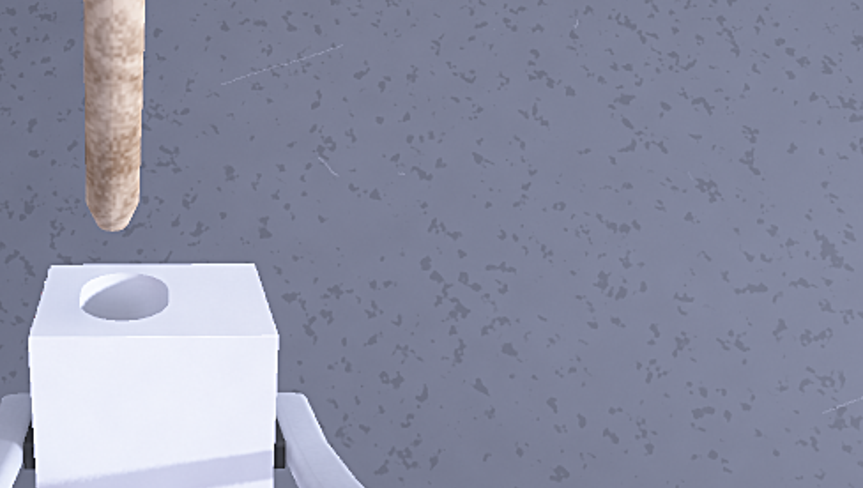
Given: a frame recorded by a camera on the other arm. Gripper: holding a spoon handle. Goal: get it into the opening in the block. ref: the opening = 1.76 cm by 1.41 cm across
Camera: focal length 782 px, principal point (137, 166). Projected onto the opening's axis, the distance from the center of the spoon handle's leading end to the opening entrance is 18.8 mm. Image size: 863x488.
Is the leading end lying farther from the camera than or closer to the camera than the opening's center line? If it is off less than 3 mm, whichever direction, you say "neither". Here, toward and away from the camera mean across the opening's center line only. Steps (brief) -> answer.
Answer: Leading end at (112, 217), opening at (124, 295)
Gap along the axis ≈ 18.8 mm
Pushed straight in, it lands at (115, 344)
Its miss has a component of 49.2 px closer to the camera
Scale that way ≈ 3.07 px/mm
Offset = 49.2 / 3.07 = 16.0 mm
Answer: closer

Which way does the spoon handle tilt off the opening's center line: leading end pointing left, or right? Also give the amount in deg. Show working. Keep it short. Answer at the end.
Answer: Leading end at (112, 217)
20 mm back along its center line: (114, 79)
If it were straight, that would be at (109, 67)
The difference has a component of 5.0 px right
At about 8.15 px/mm, that's 5.0 / 8.15 = 0.6 mm
Its rear end leans asin(0.6 / 20) = 2° that way, so its leading end points left
Answer: left, 2 deg

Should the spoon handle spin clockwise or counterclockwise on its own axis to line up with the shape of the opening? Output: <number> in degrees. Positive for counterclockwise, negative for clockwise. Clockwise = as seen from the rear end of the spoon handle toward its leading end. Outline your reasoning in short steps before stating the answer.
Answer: Across its leading end, its midline runs from (97, 217) to (128, 218)
Matched to the opening, that would run from (97, 217) to (128, 218)
So it's rolled about 0°
Answer: 0

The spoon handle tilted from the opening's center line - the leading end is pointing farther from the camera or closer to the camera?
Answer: farther

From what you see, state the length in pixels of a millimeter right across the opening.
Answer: 6.3

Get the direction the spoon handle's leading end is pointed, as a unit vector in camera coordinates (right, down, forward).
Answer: [-0.03, 0.86, 0.51]

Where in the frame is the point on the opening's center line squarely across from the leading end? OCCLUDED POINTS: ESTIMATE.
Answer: (122, 182)
